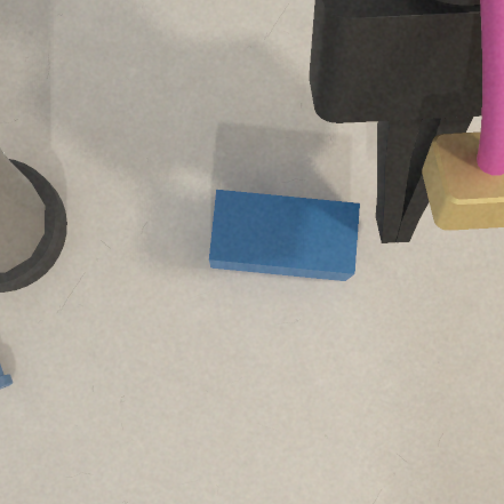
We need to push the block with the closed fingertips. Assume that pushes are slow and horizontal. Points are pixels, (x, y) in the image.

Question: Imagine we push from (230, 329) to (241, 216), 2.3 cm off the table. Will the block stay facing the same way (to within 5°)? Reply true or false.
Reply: false

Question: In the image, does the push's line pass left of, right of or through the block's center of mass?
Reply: Left of it

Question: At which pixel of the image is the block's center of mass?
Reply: (282, 236)

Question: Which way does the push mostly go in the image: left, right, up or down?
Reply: up
